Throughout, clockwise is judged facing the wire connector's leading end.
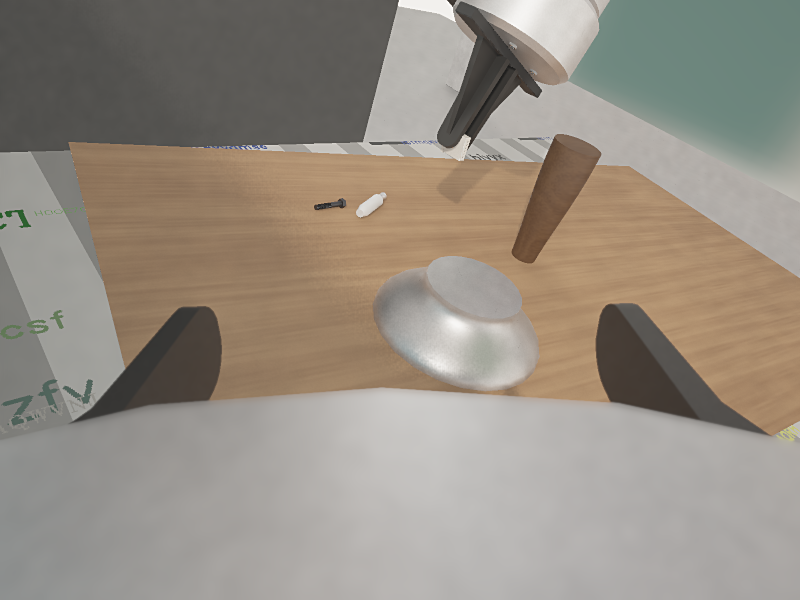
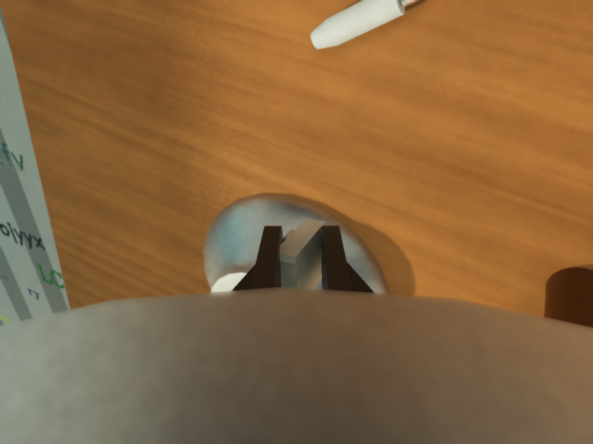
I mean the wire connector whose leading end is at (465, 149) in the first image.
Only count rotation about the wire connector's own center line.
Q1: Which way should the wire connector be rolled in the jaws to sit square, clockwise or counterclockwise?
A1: clockwise
